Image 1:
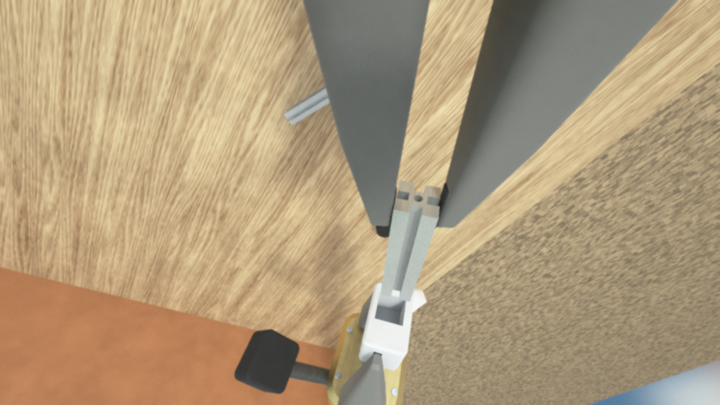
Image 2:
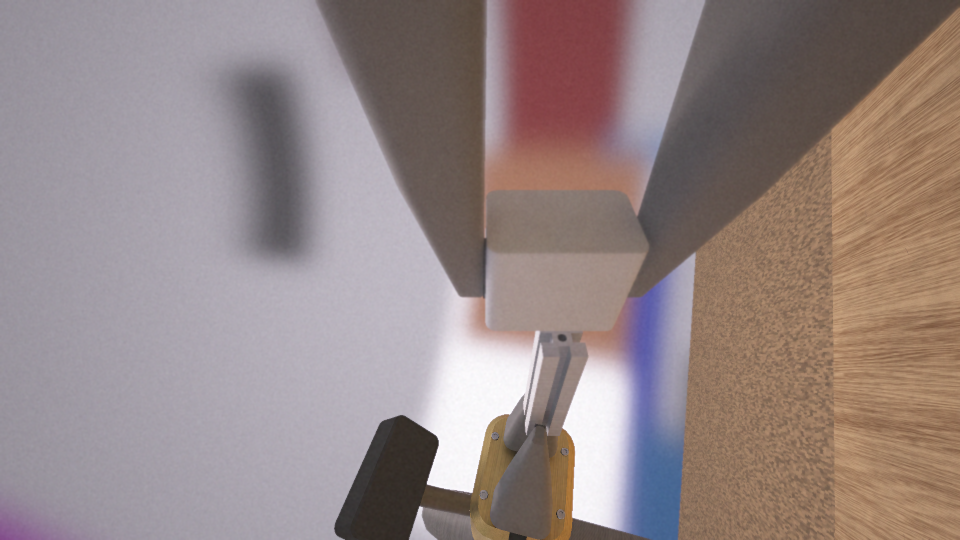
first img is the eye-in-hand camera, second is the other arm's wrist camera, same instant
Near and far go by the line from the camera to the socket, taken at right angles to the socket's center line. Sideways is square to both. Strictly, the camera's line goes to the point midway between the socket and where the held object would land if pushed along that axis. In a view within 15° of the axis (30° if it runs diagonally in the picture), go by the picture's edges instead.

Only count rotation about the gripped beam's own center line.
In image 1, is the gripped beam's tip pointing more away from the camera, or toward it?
Away
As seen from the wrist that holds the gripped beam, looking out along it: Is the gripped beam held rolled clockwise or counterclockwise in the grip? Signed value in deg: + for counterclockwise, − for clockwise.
-13
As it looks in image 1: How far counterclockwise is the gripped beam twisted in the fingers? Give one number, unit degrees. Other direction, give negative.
-13
